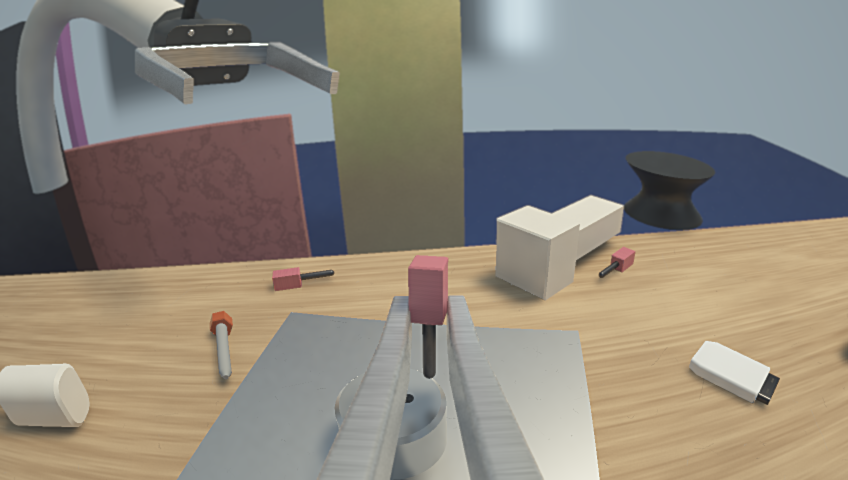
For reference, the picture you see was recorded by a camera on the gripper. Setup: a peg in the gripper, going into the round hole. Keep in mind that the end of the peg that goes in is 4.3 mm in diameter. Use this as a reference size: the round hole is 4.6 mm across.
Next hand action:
Tilt the peg's rear end 2° to the left and 7° nearer to the camera, pivoting on its tip. Shift the peg 7.9 mm to the left. Then push it straight in.
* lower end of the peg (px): (429, 377)
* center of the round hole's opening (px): (407, 398)
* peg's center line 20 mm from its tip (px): (429, 325)
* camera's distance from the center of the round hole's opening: 16.0 cm
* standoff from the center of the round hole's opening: 8.8 mm
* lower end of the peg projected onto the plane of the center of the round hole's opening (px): (430, 396)
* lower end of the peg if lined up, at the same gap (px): (405, 379)
